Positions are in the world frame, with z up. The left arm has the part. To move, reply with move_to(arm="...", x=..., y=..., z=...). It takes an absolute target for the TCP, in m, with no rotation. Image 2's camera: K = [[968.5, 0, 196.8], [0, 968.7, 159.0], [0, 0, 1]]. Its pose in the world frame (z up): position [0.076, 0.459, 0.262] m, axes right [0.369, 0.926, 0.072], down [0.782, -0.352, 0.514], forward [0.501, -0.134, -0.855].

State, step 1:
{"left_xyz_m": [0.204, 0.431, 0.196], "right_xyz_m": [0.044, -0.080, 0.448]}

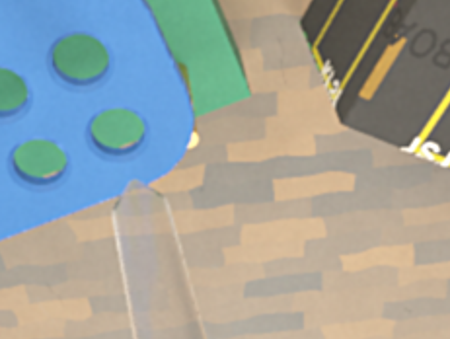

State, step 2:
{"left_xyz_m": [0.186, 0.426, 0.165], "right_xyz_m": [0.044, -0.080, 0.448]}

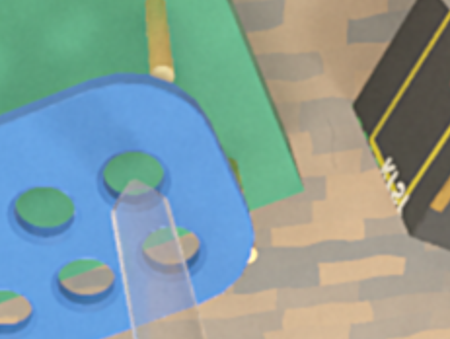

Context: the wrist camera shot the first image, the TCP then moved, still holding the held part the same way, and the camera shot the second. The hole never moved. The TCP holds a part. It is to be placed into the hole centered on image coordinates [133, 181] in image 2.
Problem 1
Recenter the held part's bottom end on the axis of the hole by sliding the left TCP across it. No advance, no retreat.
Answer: move_to(arm="left", x=0.186, y=0.426, z=0.165)
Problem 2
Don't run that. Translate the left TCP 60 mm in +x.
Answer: move_to(arm="left", x=0.246, y=0.426, z=0.165)
